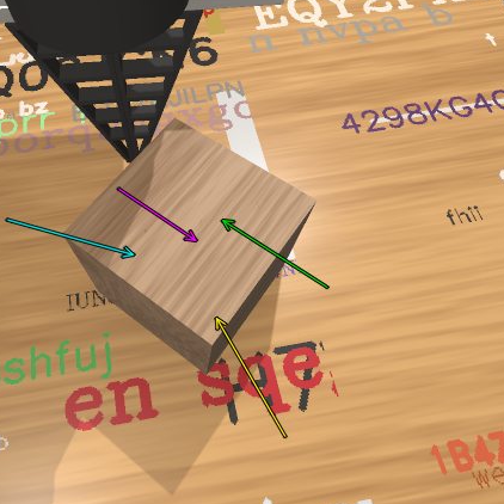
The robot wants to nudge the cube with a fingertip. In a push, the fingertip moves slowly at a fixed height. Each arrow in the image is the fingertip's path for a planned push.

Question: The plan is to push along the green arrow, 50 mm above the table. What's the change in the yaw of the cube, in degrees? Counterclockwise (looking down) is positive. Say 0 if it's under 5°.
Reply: 18
